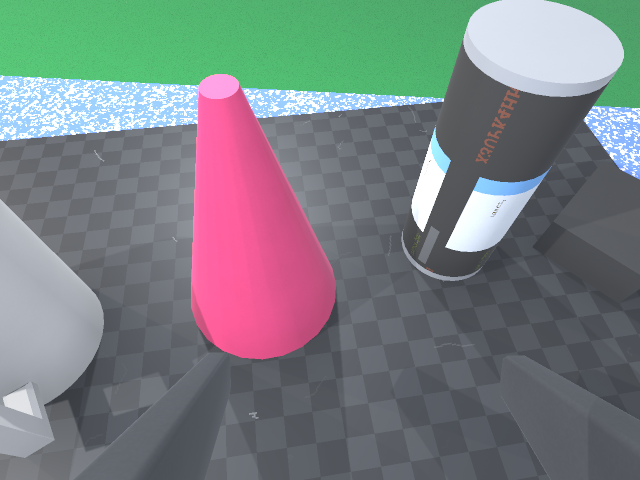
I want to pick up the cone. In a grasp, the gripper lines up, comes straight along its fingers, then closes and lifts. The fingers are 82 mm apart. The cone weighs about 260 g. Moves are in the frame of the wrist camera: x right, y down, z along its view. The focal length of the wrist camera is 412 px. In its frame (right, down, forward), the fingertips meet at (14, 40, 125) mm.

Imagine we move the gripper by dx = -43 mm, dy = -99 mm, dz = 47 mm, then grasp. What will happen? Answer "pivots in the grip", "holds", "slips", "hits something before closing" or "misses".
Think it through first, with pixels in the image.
Open fingertips: (152, 97) and (349, 100)
Their height above the table: 104 mm
Way in: clear.
The fingers overlap it by 51 mm from their tips.
Width at the pads: 19 mm
Once gripped, the pads press on it about 15° from head-on.
Weight: about 260 g
Center of mass: (256, 251)
The pads can hold that.
Answer: holds
